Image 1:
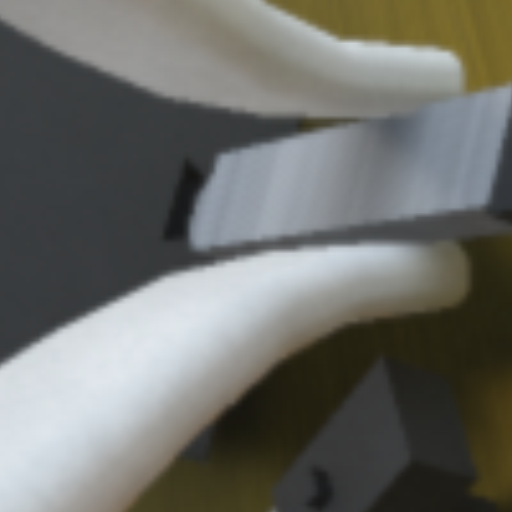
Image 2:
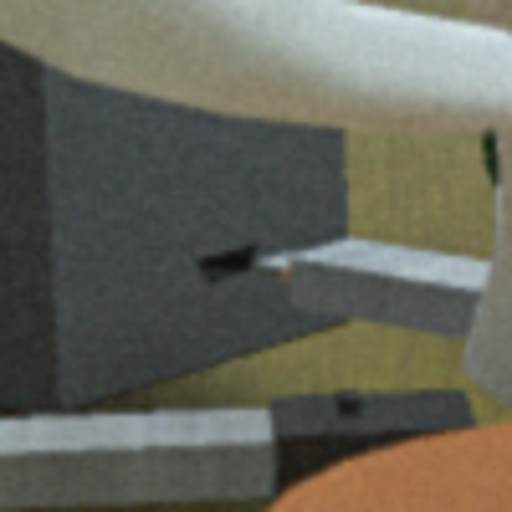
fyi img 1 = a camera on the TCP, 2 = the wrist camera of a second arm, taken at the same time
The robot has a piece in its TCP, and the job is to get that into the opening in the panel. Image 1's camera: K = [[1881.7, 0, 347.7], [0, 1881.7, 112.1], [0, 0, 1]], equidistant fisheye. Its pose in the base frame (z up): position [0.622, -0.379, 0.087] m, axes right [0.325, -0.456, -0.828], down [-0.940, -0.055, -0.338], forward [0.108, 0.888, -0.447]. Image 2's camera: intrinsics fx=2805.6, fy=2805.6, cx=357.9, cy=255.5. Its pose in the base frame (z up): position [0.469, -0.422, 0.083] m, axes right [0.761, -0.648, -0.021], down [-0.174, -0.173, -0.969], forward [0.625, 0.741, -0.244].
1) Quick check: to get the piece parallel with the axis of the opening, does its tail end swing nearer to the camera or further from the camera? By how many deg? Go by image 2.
nearer, 3 degrees
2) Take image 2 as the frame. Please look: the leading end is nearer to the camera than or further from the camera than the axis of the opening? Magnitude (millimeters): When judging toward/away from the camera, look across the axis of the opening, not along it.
nearer, 3 mm
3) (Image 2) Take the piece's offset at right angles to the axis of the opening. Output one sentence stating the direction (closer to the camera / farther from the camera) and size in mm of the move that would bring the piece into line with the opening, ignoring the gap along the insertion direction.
Move it 3 mm farther from the camera.
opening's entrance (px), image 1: (186, 204)
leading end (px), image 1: (197, 216)
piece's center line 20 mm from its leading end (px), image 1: (304, 197)
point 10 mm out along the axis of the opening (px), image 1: (233, 200)
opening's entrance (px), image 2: (228, 266)
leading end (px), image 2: (269, 263)
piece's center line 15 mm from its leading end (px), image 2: (395, 285)
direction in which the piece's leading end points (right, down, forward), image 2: [-0.78, -0.14, 0.61]
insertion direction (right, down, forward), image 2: [-0.75, -0.15, 0.65]
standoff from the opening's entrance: 7 mm
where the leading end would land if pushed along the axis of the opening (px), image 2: (212, 251)
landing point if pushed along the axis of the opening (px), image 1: (164, 218)
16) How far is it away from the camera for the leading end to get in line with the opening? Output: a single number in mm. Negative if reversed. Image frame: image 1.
2
